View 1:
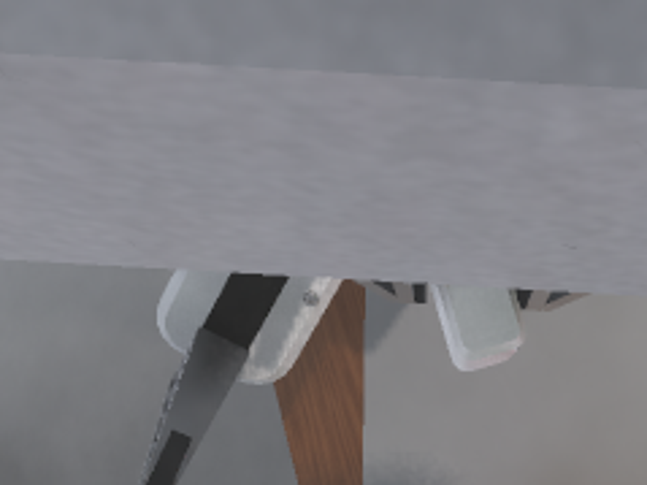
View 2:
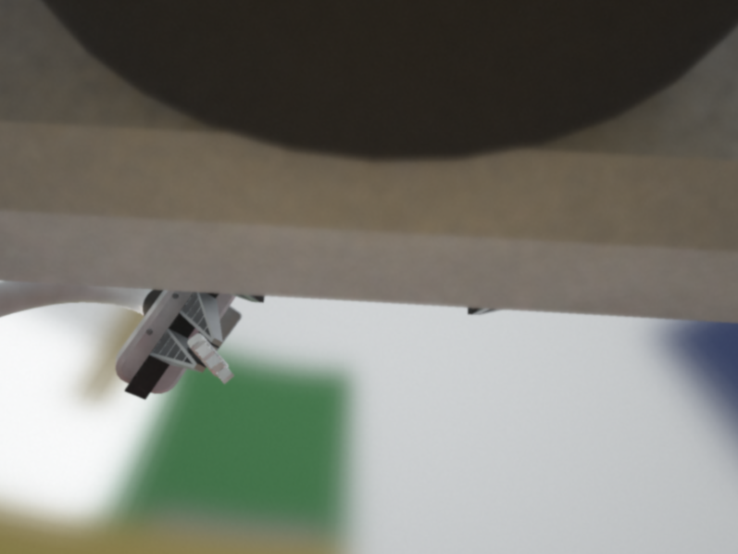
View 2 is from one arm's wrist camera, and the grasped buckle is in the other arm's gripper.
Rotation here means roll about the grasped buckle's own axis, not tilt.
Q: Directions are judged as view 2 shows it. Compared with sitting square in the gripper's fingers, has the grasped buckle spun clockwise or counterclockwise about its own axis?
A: Clockwise

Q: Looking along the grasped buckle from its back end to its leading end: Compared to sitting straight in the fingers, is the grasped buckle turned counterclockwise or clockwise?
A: Counterclockwise

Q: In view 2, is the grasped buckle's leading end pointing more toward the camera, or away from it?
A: Toward

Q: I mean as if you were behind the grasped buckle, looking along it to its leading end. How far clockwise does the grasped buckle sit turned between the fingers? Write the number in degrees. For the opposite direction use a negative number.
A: -20

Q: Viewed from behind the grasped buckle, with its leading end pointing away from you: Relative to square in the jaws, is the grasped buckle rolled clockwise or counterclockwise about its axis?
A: Counterclockwise
